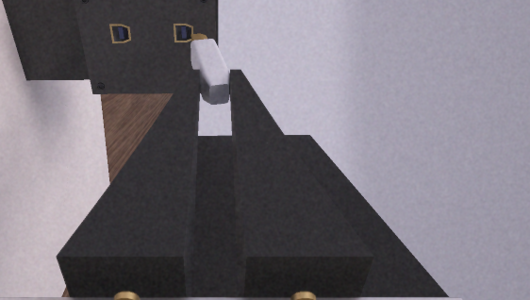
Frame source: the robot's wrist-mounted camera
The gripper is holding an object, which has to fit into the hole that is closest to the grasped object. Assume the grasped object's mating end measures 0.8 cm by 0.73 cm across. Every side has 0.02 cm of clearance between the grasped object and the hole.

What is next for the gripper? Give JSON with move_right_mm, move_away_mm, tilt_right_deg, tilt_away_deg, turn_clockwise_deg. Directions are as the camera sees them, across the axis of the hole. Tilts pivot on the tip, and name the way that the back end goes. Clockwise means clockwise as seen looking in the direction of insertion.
{"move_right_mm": -7.7, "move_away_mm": -0.4, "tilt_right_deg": -12, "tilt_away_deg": 2, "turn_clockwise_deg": -1}
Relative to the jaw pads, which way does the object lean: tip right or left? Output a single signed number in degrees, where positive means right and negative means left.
-12
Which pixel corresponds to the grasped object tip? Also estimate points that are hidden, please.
[198, 40]
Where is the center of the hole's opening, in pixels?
[183, 33]
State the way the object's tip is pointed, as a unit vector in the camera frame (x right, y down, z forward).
[-0.20, -0.52, 0.83]
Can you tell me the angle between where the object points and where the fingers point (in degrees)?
12°
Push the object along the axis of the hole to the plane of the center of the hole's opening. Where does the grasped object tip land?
[199, 35]
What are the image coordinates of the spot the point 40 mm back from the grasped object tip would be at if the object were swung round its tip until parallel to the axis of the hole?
[195, 84]
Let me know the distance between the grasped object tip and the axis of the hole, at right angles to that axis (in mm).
8 mm
